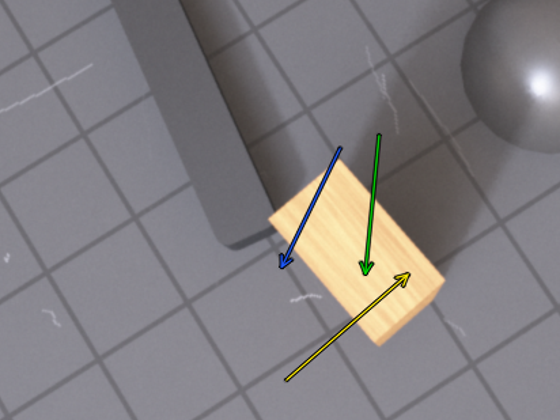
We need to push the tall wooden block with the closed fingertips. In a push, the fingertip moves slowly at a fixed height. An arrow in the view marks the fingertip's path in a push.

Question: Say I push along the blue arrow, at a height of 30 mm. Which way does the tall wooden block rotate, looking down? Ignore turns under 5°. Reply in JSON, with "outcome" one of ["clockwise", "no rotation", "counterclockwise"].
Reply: {"outcome": "counterclockwise"}

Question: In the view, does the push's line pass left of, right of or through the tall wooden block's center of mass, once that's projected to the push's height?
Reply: Left of it

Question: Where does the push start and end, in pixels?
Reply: From (340, 148) to (281, 267)
